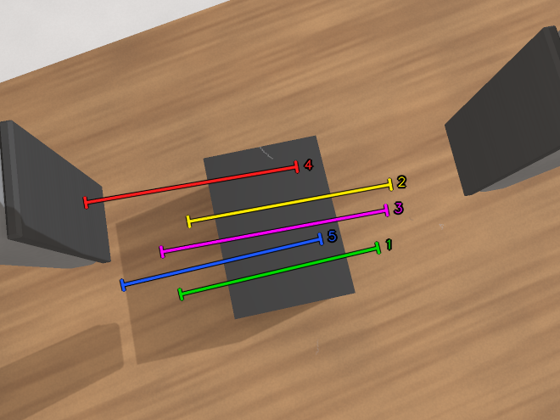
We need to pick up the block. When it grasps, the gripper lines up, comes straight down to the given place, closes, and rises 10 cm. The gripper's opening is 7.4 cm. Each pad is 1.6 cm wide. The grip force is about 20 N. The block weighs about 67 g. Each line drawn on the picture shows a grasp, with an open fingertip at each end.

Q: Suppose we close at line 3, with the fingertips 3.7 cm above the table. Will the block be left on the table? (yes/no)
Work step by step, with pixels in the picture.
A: Open fingertips: (161, 251) and (386, 210)
Way in: clear.
Between the pads: nothing. They close 0.2 cm short of it.
Answer: yes
